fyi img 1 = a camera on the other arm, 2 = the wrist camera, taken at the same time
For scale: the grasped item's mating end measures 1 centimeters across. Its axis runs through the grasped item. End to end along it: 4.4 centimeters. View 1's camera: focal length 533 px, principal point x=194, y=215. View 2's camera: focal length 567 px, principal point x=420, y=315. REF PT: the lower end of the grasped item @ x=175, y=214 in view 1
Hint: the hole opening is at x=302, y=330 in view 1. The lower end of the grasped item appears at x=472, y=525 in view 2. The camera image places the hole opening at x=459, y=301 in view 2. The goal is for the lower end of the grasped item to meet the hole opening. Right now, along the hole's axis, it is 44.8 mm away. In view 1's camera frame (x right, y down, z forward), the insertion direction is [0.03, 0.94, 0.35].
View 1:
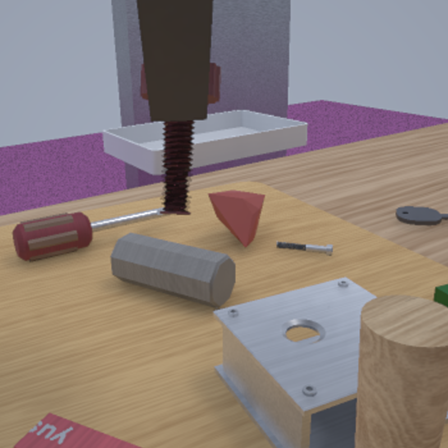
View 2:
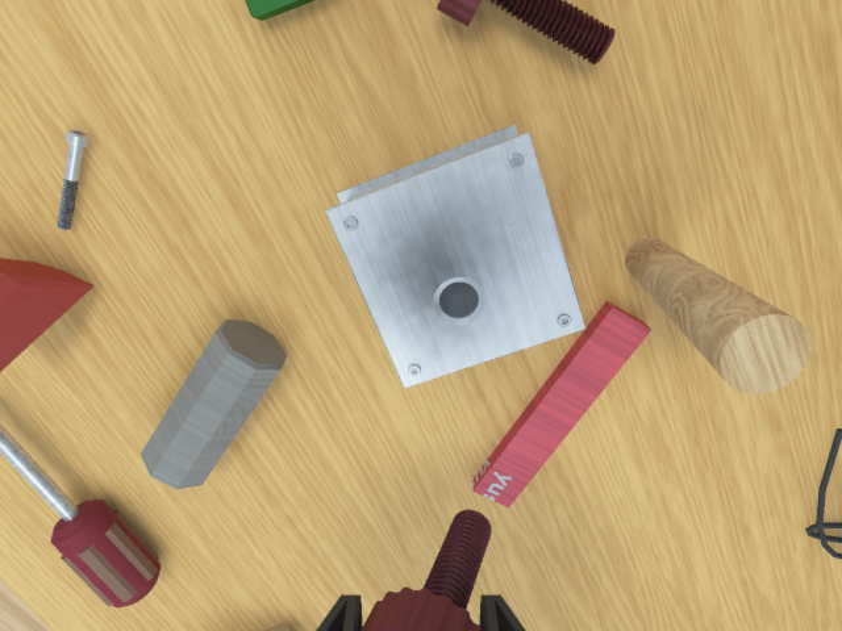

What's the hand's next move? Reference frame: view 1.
Tilt the grasped item's rear end 3° to the left and 19° nearer to the camera, pivoting on its leading end. Shift the grasped item 40.6 mm to the right and 7.0 mm further from the camera. Then slide it straight in.
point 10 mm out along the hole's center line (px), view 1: x=304, y=305
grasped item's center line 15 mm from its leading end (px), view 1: x=177, y=164
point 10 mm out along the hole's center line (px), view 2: x=461, y=315
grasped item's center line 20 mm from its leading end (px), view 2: x=449, y=584
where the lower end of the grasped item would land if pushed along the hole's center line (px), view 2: x=460, y=422
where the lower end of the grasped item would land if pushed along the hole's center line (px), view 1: x=181, y=340
